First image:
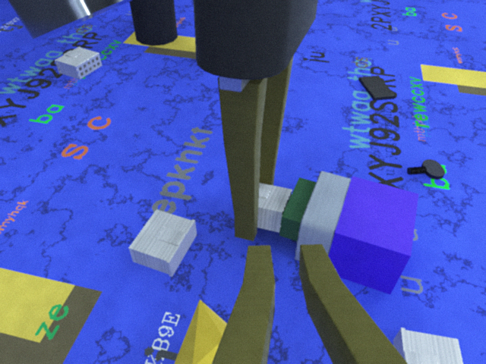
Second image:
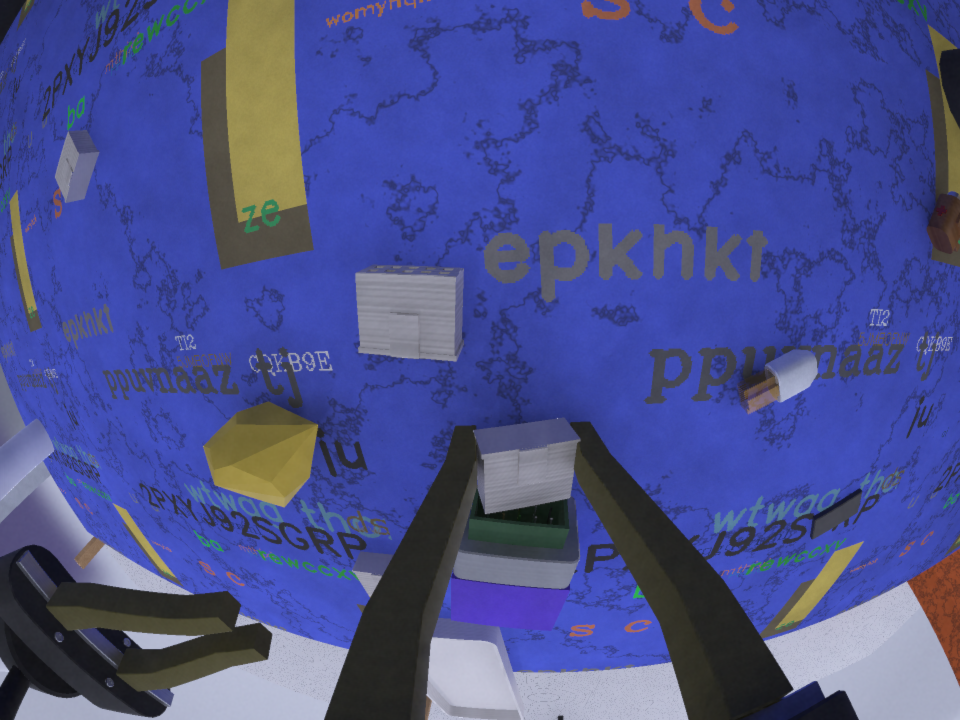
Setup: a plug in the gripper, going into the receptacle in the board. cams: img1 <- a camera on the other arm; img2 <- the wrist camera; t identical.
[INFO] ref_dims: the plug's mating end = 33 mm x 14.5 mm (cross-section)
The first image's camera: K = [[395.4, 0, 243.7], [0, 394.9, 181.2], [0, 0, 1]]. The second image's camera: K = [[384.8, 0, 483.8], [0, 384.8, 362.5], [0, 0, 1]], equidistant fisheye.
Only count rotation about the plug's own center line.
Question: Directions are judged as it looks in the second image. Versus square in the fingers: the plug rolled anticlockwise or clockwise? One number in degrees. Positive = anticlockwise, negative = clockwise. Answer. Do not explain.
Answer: +11

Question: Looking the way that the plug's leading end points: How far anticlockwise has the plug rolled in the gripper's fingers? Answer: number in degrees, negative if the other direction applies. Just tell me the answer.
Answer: +11

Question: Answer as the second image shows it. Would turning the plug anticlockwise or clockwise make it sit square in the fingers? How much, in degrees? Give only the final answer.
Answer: Clockwise, 11 degrees

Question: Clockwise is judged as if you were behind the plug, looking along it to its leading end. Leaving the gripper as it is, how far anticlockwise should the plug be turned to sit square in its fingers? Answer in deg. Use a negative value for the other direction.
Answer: -11
